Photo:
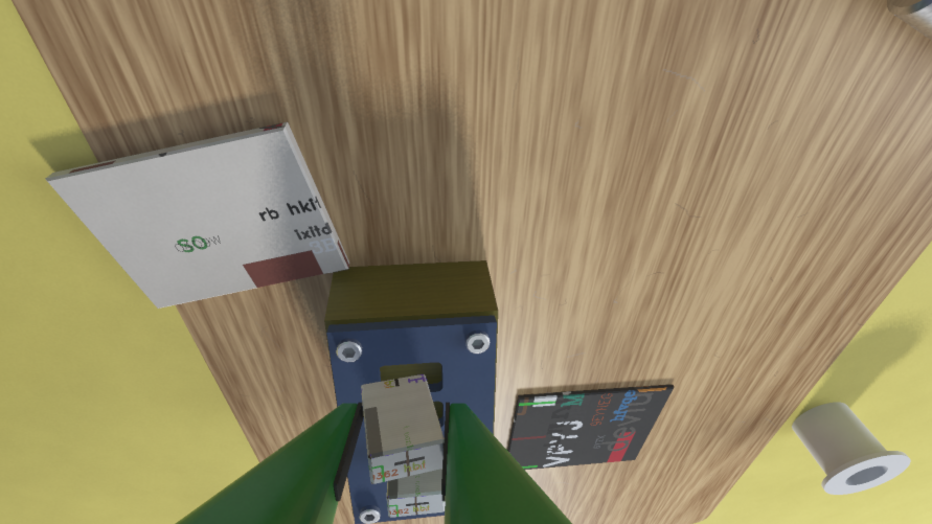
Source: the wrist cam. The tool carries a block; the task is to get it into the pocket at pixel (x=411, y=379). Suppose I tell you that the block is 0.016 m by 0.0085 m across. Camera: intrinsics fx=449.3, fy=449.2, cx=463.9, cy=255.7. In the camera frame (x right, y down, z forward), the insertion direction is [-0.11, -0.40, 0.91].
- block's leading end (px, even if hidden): [394, 391]
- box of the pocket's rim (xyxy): [377, 361, 443, 396]
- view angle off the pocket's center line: 38.9°
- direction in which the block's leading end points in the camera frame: [-0.27, -0.39, 0.88]
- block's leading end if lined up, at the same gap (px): [411, 413]
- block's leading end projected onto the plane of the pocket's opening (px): [395, 358]

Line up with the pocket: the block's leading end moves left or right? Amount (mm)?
right, 4.5 mm

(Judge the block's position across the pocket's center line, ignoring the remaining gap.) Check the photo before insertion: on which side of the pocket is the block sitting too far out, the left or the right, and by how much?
The left, 4.5 mm

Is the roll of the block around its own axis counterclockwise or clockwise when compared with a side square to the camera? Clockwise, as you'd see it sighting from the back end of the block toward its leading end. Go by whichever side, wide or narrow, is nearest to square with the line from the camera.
clockwise

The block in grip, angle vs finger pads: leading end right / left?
left

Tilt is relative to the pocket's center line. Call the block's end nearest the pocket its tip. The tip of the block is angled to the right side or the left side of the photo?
It is angled to the left side.

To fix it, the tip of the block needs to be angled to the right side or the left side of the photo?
It needs to be angled to the right side.

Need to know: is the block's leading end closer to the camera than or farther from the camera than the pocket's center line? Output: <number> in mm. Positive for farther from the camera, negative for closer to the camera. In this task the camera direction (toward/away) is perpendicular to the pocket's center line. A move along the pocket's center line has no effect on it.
-7.4

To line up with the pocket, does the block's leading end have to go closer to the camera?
no
